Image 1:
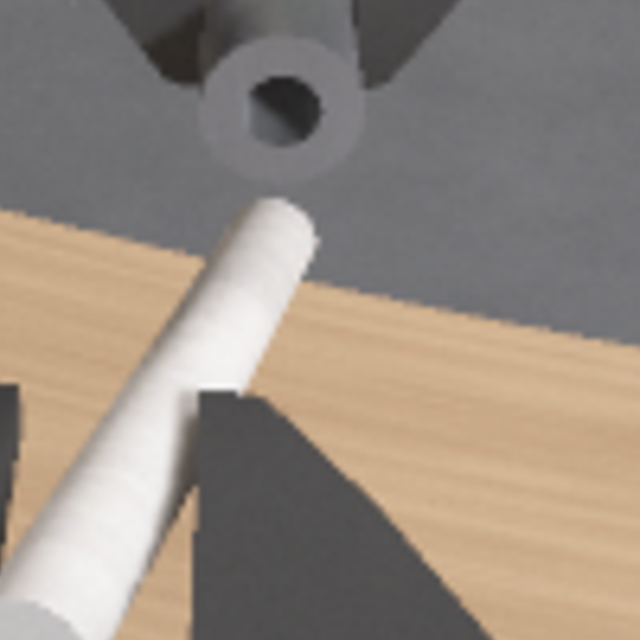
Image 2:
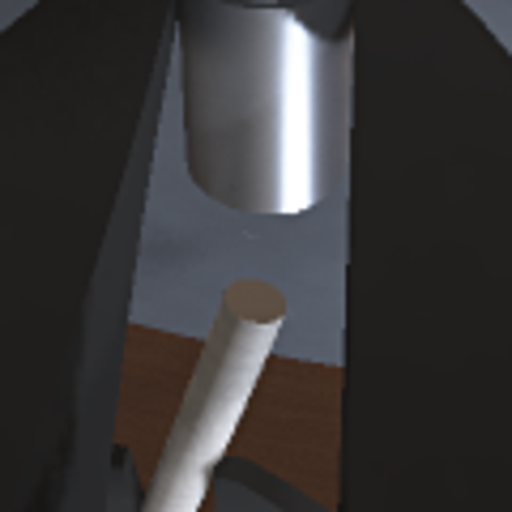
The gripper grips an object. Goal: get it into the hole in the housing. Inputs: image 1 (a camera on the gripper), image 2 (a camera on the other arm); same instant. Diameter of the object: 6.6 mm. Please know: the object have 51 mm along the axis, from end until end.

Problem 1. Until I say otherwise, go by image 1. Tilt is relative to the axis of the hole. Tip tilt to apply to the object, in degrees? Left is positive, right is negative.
+14.1°
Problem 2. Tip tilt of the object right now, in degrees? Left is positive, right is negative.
-14.1°
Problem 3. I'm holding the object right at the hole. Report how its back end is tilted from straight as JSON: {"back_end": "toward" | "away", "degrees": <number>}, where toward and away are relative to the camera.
{"back_end": "toward", "degrees": 6.8}
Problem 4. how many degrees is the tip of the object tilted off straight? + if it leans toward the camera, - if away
-6.8°
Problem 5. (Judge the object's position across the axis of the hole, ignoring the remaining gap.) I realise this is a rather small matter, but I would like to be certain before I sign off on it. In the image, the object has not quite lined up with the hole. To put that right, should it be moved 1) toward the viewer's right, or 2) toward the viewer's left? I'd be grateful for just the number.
1
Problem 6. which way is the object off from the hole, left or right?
left
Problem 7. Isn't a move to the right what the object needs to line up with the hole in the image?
Yes
